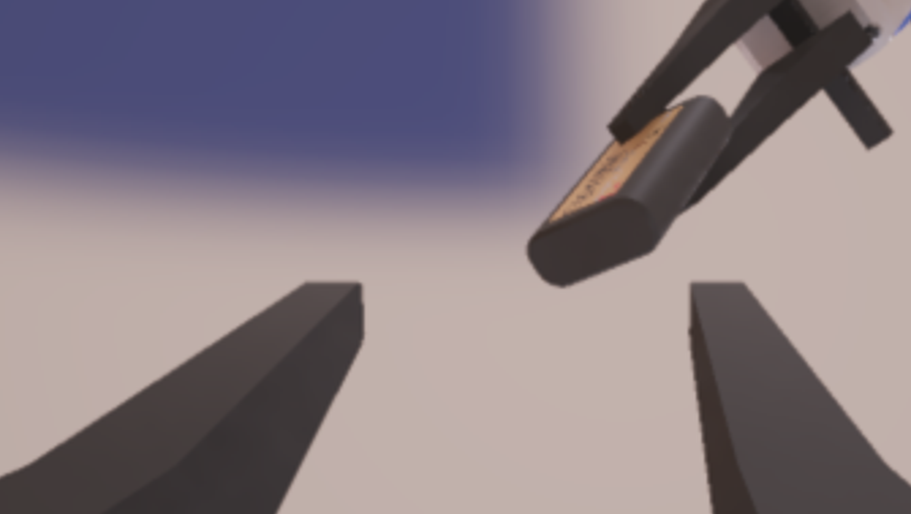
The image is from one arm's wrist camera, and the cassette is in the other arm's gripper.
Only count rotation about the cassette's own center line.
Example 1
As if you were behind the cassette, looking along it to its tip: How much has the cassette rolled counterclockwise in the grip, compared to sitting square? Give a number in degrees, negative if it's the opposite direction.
9.3
